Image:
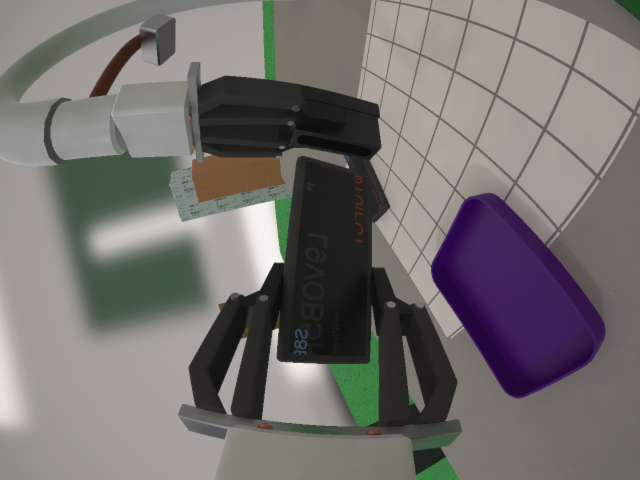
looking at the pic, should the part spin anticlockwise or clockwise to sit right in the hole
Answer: anticlockwise
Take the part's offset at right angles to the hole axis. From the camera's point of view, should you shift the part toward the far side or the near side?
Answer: The near side
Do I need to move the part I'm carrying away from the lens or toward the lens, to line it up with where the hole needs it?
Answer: I need to move it toward the lens.
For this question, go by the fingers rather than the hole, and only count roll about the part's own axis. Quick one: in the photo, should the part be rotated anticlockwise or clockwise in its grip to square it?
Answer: It should be rotated anticlockwise in its grip.
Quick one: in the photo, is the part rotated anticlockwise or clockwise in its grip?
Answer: It's rotated clockwise in its grip.
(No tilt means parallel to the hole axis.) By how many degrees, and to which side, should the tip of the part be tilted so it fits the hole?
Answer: 3° to the left
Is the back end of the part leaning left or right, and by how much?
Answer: Left, 3°
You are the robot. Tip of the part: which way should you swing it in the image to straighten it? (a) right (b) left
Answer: b
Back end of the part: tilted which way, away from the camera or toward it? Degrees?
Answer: Toward the camera, 6°
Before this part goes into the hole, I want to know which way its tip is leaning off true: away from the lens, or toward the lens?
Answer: Away from the lens
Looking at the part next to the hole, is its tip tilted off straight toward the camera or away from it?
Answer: Its tip is tilted off away from the camera.
